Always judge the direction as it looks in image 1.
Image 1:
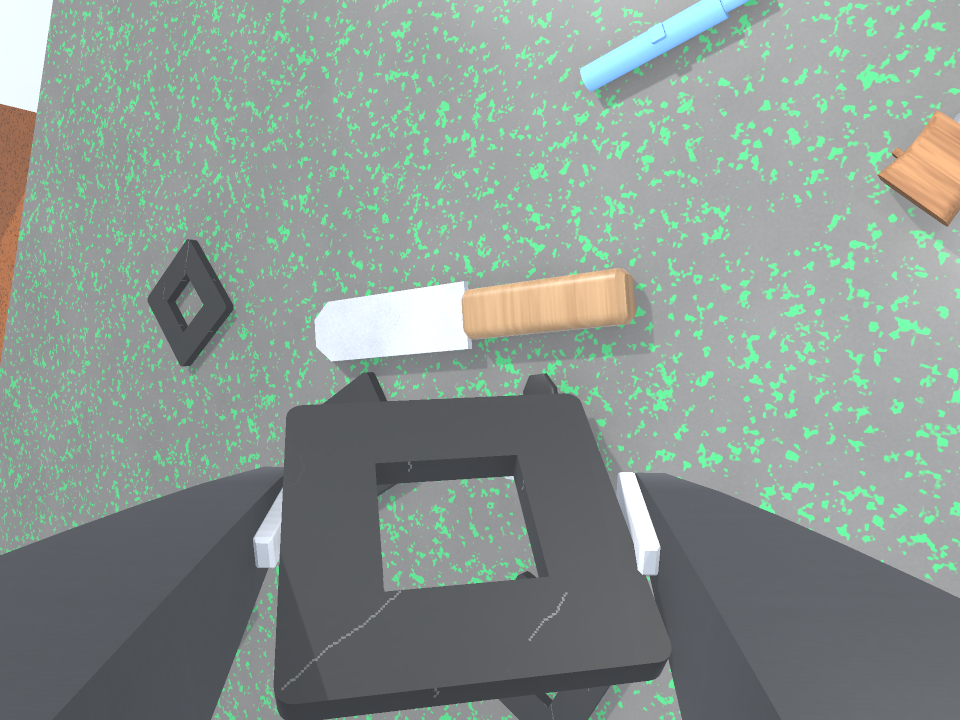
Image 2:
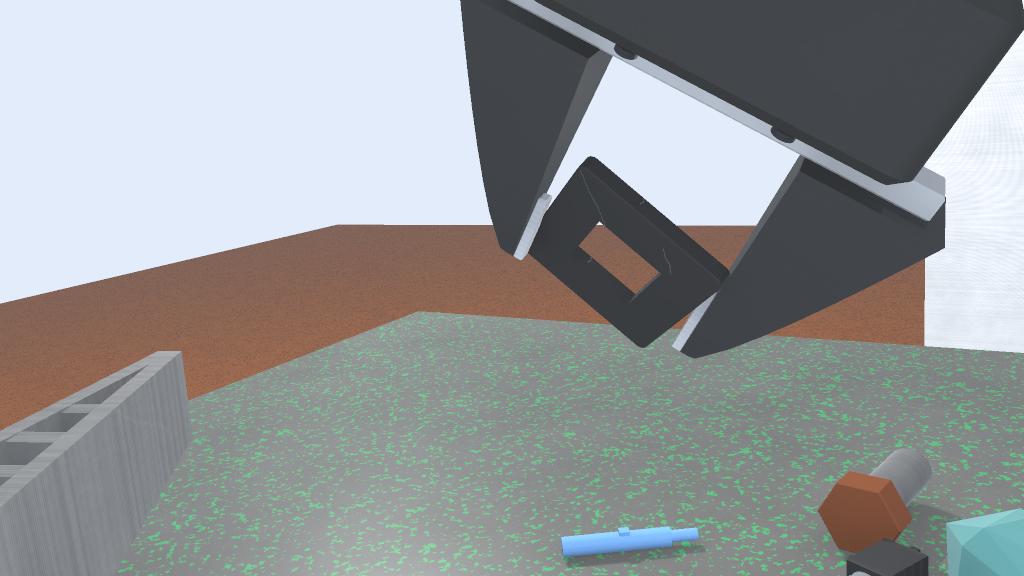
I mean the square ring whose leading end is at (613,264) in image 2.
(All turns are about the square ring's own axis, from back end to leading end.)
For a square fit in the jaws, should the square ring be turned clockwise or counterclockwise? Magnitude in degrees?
Clockwise, 11°
